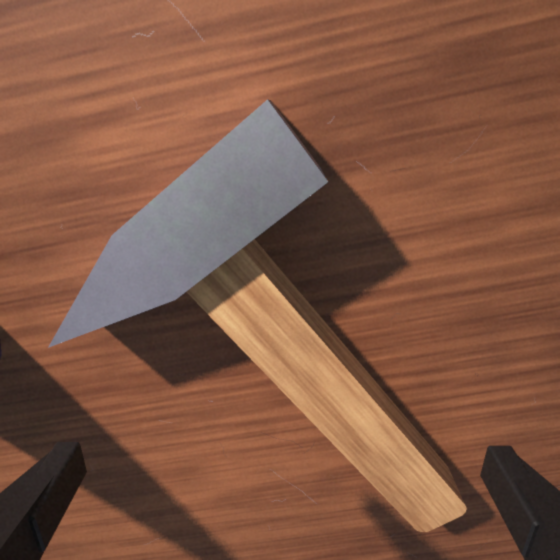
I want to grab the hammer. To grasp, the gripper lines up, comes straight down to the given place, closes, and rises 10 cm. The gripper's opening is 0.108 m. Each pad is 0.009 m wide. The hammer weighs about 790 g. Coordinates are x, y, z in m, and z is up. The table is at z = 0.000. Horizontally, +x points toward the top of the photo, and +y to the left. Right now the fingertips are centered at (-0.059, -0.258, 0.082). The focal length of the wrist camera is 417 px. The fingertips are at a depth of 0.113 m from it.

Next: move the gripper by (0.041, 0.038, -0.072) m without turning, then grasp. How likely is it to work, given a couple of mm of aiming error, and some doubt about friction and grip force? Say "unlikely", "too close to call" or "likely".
too close to call

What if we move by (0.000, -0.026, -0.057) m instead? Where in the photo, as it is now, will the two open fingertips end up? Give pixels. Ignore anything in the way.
(213, 345) and (486, 346)

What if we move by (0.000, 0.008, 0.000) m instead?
(55, 456) and (452, 460)

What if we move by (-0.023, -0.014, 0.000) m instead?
(145, 515) and (515, 518)
